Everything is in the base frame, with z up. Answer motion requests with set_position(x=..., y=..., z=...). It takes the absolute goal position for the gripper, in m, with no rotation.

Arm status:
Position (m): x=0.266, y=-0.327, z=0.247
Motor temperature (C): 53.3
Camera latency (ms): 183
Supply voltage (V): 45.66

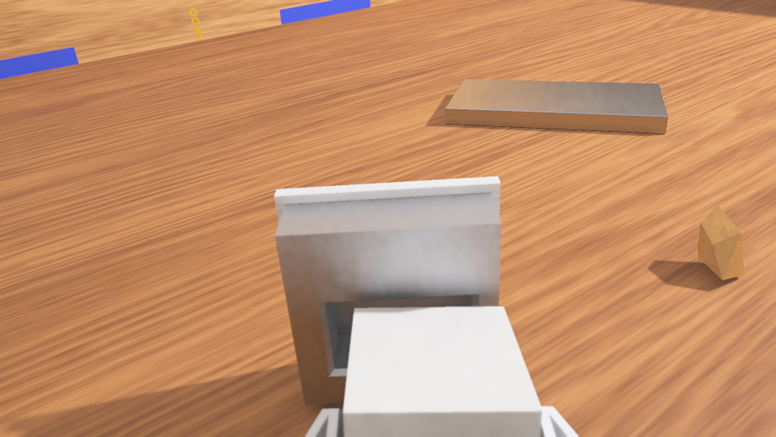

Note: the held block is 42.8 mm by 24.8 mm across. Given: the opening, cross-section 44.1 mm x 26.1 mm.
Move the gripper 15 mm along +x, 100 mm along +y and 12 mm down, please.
set_position(x=0.281, y=-0.227, z=0.235)
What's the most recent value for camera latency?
183 ms
